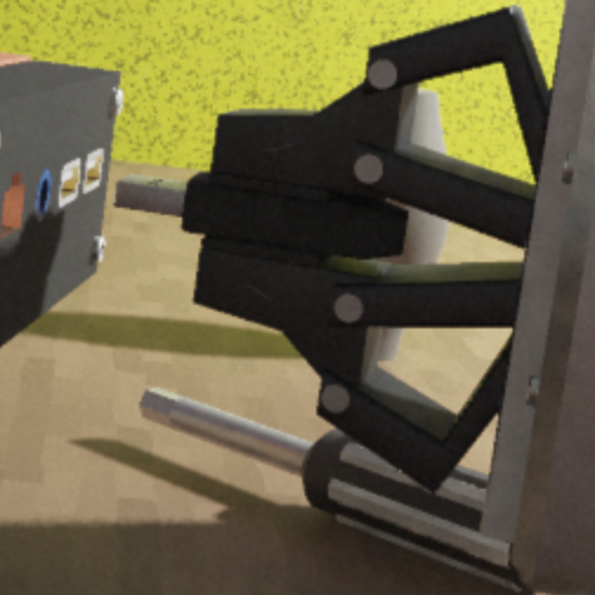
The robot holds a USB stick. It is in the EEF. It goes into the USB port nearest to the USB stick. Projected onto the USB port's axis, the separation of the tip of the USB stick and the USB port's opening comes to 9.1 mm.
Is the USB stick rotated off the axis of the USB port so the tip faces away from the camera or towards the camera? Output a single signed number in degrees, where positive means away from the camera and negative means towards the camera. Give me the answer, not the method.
0

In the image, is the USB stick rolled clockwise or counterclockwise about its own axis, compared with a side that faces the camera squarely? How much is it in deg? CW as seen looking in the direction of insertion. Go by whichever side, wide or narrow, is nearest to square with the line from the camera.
8° counterclockwise

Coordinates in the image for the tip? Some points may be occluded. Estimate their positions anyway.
(121, 189)

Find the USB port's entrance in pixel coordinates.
(69, 182)

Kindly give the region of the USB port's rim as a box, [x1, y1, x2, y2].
[60, 164, 79, 200]

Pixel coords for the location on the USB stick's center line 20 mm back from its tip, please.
(236, 207)

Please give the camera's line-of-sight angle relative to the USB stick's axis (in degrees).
80

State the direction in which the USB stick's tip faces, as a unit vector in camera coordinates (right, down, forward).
[-0.97, -0.15, 0.19]

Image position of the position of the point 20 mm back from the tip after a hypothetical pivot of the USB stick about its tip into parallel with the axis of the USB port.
(236, 207)

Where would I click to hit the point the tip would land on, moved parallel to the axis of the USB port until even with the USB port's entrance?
(69, 182)

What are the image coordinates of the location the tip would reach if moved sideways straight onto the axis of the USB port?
(121, 189)

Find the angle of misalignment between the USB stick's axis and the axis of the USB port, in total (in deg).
0
